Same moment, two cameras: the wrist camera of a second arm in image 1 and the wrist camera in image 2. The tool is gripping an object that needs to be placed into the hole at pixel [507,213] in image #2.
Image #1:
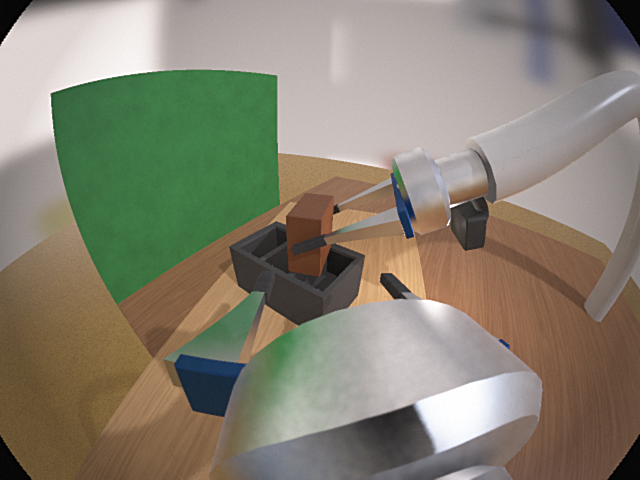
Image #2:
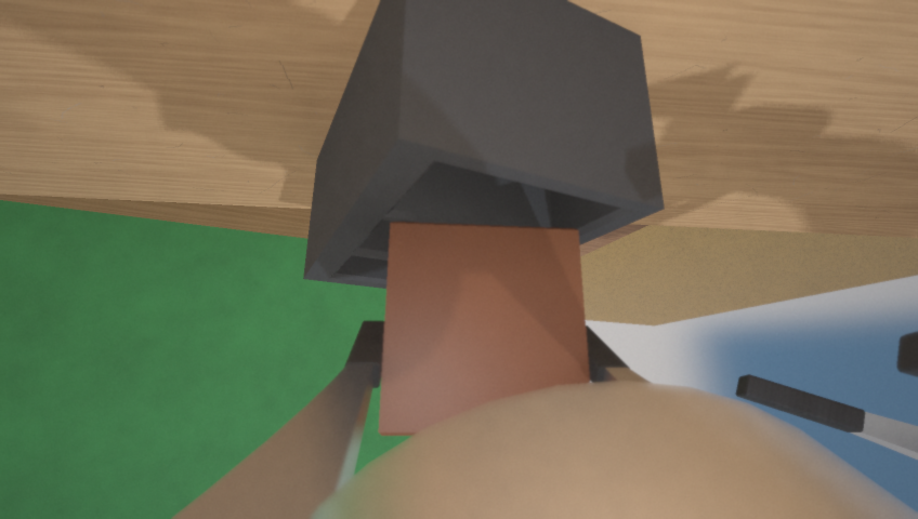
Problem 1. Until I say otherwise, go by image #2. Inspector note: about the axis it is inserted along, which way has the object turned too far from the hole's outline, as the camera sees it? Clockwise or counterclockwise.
counterclockwise
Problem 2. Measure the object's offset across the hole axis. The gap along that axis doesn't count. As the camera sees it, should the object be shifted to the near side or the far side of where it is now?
the near side
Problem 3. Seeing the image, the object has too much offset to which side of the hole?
The left
